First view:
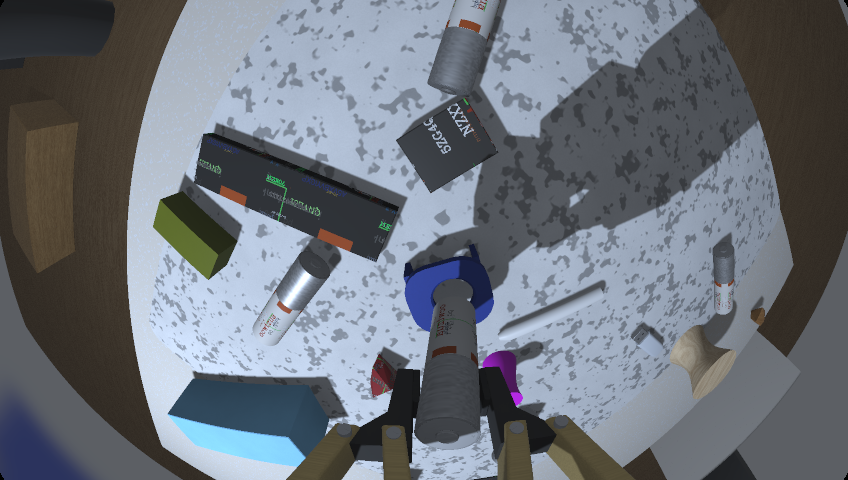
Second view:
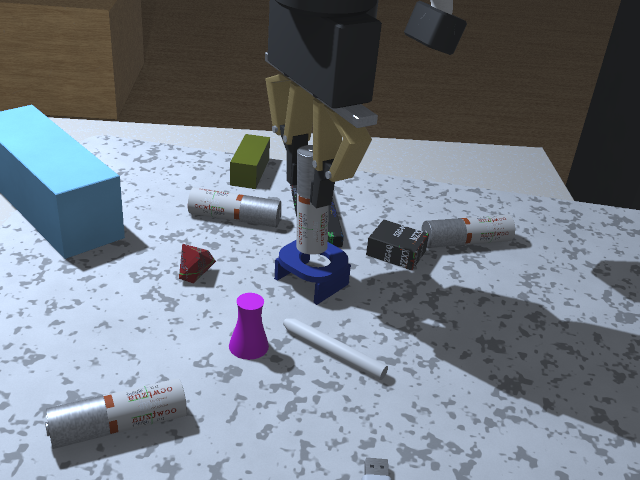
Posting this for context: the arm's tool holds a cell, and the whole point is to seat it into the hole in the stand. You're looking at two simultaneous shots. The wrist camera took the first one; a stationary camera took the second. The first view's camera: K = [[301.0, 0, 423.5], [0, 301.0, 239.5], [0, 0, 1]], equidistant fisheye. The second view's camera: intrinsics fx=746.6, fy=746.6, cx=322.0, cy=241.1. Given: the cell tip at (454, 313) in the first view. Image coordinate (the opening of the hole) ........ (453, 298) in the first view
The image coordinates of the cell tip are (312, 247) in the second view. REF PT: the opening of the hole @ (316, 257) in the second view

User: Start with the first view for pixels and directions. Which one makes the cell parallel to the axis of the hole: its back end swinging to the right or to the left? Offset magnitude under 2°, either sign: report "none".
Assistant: Right

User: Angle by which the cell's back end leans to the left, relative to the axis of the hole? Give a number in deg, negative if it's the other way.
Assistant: 6.2

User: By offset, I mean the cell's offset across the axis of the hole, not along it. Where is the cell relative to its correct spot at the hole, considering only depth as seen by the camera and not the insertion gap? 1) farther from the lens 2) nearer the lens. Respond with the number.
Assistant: 1

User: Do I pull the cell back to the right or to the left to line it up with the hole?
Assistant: right

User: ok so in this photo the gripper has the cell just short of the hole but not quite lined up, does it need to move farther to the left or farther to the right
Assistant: farther to the right
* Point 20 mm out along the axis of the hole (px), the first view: (457, 320)
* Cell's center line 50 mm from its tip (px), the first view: (450, 390)
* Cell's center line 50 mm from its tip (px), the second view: (313, 179)
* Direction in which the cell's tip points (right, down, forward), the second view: [-0.02, 0.88, 0.48]
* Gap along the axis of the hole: 9.0 mm
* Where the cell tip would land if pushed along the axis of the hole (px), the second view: (311, 258)
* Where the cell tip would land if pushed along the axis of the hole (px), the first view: (452, 304)

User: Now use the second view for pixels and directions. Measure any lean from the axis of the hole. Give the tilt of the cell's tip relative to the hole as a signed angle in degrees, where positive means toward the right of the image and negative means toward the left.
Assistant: +3.5°

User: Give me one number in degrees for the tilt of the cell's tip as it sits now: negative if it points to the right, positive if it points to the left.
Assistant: -3.5°
